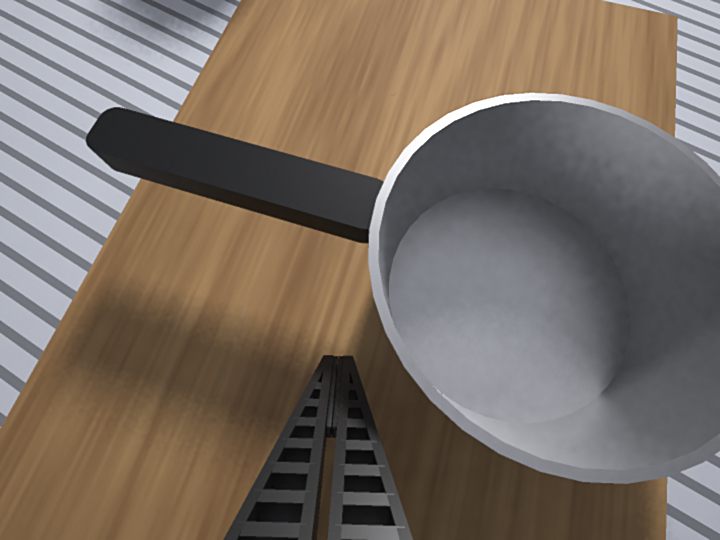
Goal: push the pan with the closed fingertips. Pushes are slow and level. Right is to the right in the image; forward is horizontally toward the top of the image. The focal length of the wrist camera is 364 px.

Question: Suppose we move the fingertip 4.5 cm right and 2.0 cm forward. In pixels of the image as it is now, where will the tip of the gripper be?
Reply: (437, 315)

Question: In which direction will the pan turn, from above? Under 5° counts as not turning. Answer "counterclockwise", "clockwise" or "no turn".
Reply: no turn
